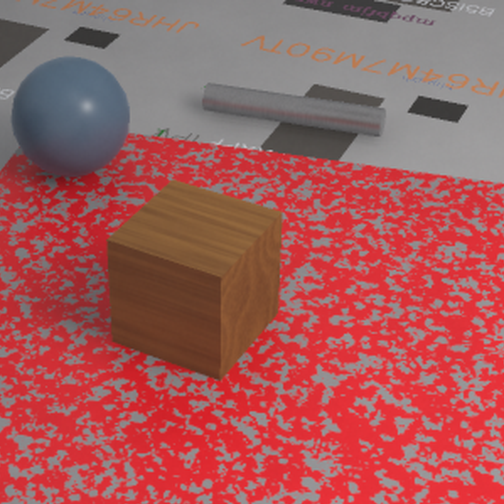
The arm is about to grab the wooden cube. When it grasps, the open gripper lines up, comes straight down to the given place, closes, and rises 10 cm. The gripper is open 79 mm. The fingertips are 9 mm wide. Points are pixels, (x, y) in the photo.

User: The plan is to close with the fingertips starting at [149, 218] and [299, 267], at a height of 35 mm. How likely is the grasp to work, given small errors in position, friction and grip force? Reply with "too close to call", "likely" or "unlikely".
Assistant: likely
